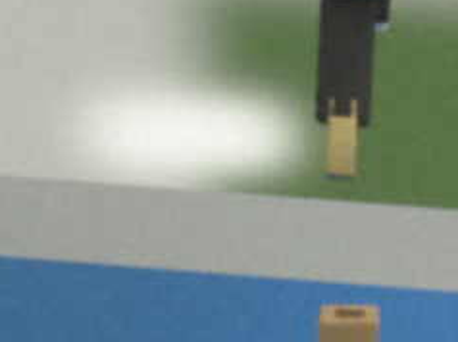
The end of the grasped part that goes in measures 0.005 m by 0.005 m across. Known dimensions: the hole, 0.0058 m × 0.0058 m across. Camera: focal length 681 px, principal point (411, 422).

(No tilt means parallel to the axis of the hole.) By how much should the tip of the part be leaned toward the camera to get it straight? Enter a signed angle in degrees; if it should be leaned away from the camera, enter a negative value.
-20°
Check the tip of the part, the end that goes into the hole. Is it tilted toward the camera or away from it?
Toward the camera
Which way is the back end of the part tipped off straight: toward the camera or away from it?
The back end is tipped away from the camera.
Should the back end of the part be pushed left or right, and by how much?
Left, 3°
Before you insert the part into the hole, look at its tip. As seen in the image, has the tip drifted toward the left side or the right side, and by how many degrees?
The left side, 3 degrees
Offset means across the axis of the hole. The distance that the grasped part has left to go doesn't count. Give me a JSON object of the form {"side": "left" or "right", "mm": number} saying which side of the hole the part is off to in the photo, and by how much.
{"side": "left", "mm": 1.6}
